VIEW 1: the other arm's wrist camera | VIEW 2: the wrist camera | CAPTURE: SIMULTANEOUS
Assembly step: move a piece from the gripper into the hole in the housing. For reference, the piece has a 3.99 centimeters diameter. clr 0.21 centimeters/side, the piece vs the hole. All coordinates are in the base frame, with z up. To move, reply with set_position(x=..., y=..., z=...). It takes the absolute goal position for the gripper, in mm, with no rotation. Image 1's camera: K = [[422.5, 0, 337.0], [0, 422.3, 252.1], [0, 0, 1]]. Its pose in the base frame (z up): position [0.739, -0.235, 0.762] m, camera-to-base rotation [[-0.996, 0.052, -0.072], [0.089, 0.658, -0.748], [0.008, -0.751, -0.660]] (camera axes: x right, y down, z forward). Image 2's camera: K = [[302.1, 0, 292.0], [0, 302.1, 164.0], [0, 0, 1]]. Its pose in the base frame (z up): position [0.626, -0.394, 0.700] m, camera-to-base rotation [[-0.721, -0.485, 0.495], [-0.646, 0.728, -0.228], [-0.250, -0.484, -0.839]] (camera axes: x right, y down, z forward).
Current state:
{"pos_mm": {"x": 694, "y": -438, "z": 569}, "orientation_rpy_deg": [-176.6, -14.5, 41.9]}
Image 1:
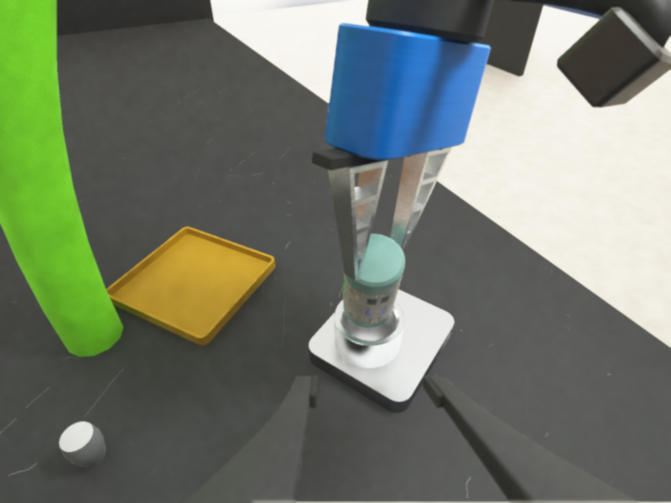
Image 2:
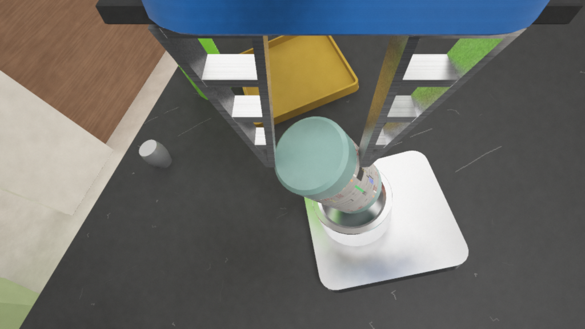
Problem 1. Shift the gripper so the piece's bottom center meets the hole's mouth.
set_position(x=693, y=-433, z=561)
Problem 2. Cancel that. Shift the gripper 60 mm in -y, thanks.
set_position(x=694, y=-498, z=569)
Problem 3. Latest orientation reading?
[-176.6, -14.5, 41.9]
